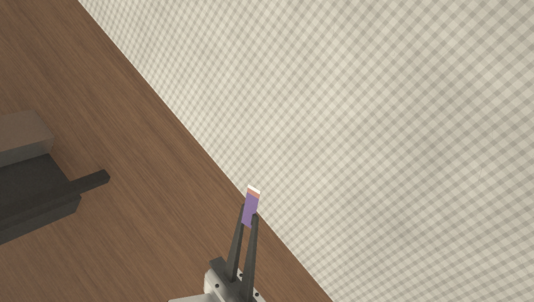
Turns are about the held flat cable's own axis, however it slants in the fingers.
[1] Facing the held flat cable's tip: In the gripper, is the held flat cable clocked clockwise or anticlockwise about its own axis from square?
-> anticlockwise
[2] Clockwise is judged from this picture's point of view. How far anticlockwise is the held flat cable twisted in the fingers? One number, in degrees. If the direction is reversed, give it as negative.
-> +18.6
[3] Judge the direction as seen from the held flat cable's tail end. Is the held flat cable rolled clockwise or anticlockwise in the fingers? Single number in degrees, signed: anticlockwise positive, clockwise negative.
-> -18.6
